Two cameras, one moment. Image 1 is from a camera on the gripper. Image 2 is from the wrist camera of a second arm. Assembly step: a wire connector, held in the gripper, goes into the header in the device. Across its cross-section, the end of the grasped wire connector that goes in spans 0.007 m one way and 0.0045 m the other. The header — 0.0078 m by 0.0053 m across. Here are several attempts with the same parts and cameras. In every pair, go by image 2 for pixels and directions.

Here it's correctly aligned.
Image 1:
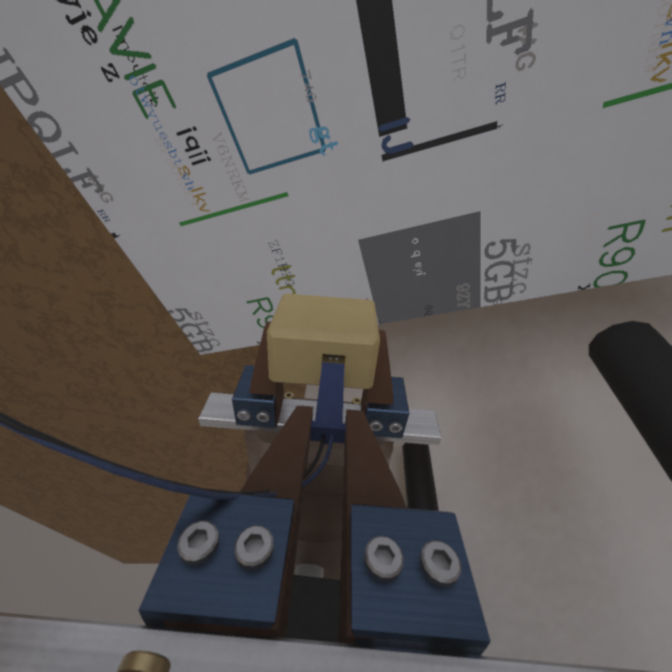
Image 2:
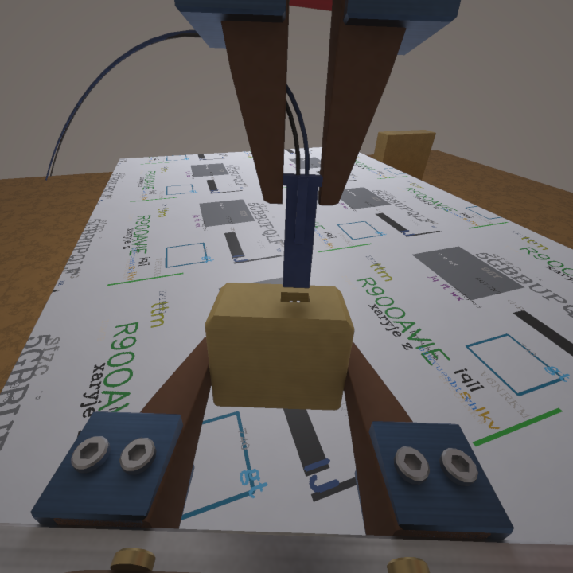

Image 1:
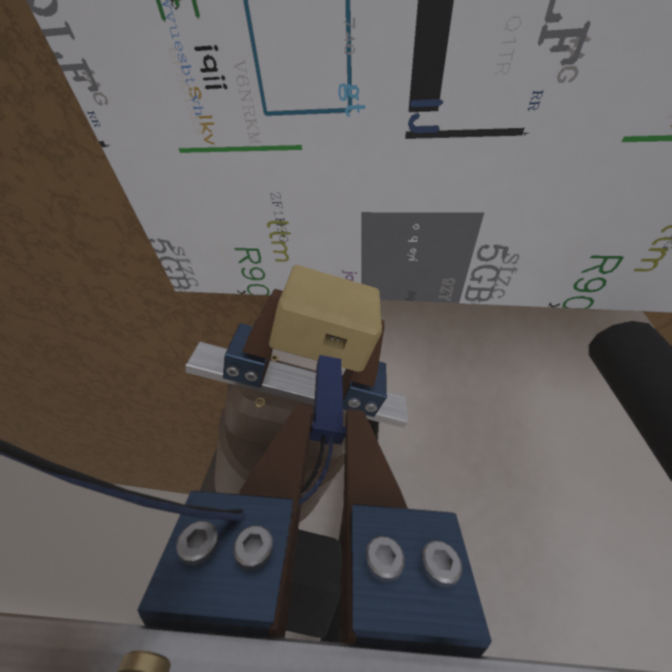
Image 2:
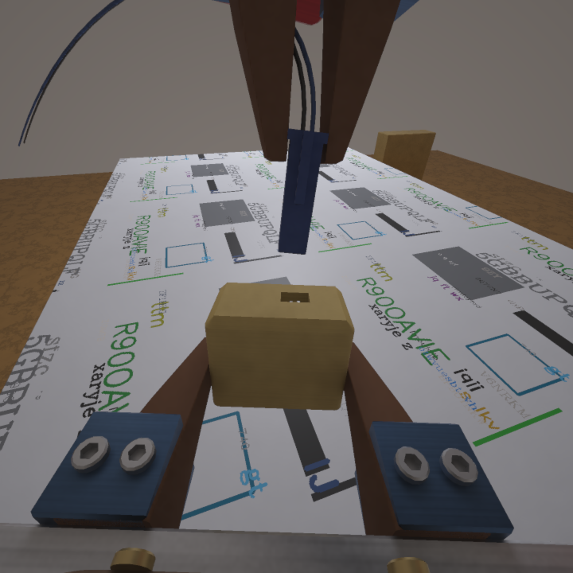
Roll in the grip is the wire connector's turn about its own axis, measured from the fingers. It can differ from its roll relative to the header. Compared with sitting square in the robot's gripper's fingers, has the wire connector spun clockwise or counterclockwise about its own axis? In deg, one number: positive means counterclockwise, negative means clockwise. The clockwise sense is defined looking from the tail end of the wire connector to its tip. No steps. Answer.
-11
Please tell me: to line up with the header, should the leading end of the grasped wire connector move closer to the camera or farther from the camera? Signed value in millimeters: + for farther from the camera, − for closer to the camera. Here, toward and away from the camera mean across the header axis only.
-1.8

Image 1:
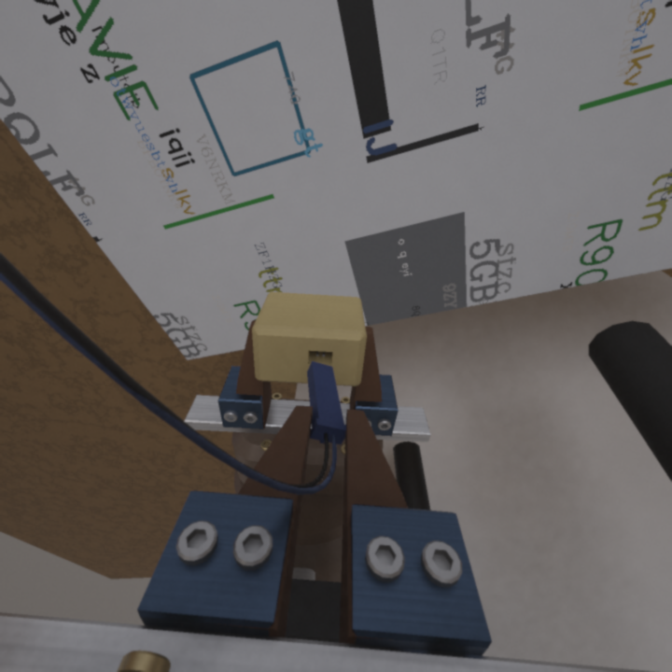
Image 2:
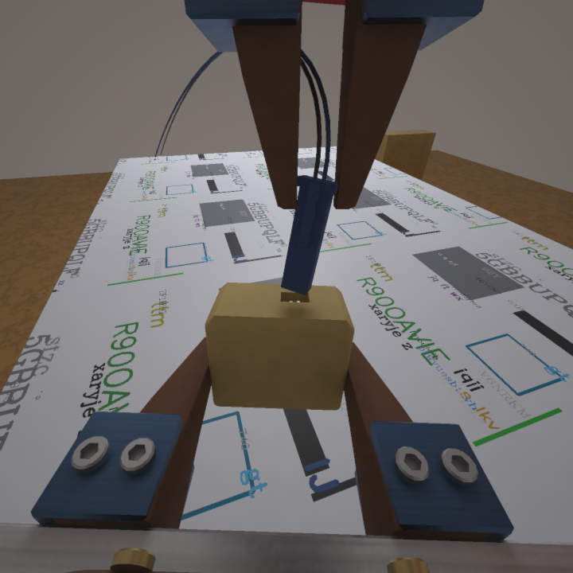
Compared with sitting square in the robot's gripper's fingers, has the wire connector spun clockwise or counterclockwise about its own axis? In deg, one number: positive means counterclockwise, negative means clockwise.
-19
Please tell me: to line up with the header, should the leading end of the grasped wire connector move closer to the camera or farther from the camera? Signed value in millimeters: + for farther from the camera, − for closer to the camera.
1.7
